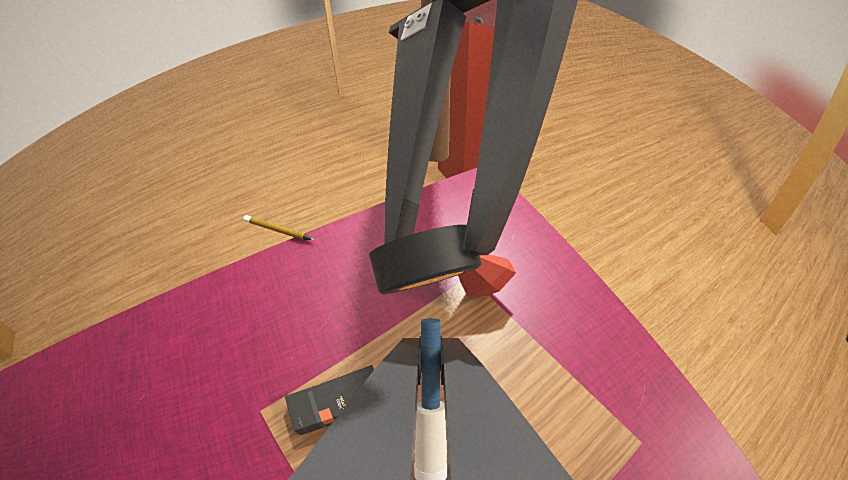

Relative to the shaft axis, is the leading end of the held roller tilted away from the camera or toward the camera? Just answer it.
toward
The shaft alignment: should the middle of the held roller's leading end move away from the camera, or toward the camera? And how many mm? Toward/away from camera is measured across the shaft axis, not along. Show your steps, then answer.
Leading end at x=431, y=281, shaft at x=430, y=320
Gap along the axis ≈ 11.3 mm
Pushed straight on, it lands at x=431, y=316
Its miss has a component of 4.5 px away from the camera
Scale that way ≈ 0.78 px/mm
Offset = 4.5 / 0.78 = 5.8 mm
Answer: toward, 5.8 mm
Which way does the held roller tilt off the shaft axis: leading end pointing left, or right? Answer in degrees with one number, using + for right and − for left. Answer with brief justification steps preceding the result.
Leading end at x=431, y=281
10 mm back along its center line: x=422, y=250
If it were straight, that would be at x=431, y=249
The difference has a component of 8.5 px left
At about 3.18 px/mm, that's 8.5 / 3.18 = 2.7 mm
Its rear end leans asin(2.7 / 10) = 16° that way, so its leading end points right
Answer: 16
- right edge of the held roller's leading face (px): x=482, y=266
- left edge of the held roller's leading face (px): x=379, y=295
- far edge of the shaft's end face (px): x=430, y=318
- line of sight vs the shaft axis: 76°
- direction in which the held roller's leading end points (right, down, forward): [0.27, 0.95, -0.16]
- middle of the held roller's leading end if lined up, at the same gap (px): x=430, y=283
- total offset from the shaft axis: 5.7 mm
